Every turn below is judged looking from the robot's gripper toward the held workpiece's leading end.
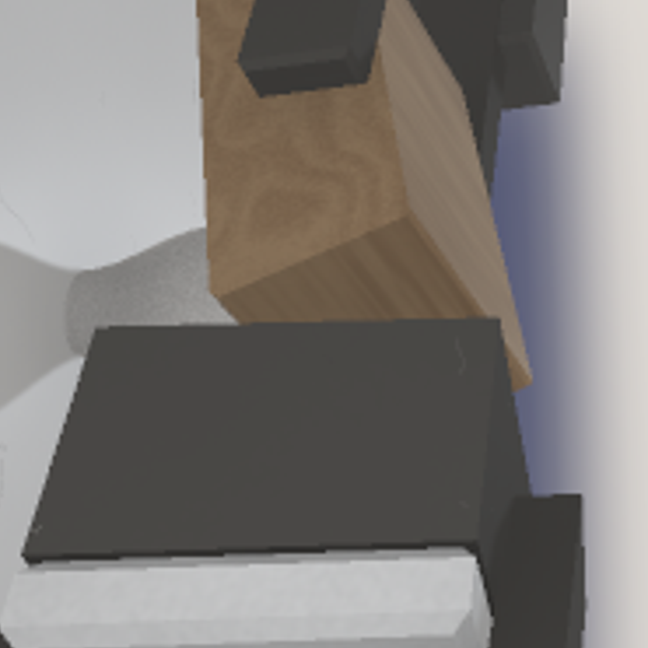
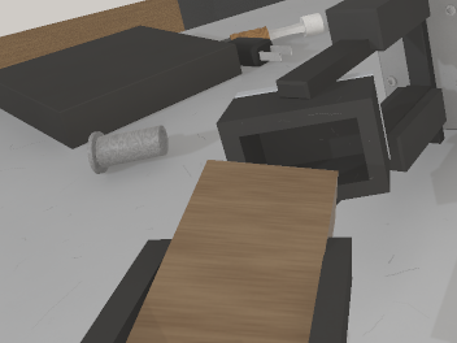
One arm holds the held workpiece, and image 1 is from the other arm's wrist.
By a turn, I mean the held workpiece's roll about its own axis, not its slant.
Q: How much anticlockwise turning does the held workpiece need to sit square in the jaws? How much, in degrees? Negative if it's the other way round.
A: +5

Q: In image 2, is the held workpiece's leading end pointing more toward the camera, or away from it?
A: Away
